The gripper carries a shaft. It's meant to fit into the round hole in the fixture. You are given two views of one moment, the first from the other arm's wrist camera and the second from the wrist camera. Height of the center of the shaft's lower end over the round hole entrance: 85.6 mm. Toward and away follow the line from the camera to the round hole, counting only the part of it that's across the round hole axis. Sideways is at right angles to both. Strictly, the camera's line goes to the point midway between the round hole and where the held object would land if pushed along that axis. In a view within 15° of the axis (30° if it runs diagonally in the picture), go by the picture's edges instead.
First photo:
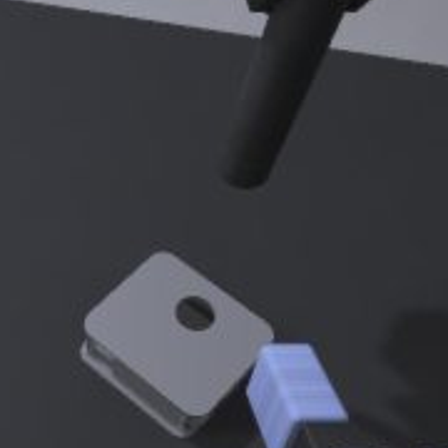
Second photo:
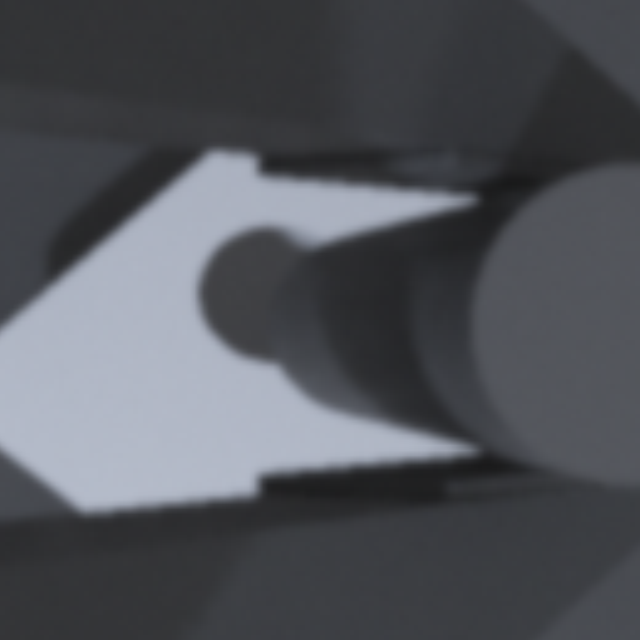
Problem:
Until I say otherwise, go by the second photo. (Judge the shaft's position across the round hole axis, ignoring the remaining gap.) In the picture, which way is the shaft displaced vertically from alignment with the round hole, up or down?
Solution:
Down

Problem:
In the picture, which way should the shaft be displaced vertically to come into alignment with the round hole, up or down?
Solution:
Up
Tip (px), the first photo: (242, 168)
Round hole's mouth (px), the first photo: (195, 313)
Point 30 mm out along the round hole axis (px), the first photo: (212, 274)
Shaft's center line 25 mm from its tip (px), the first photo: (269, 103)
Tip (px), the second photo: (372, 325)
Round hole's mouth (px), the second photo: (278, 294)
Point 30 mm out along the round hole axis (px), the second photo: (311, 290)
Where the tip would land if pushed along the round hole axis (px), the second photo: (259, 325)
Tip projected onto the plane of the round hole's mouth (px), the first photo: (185, 309)
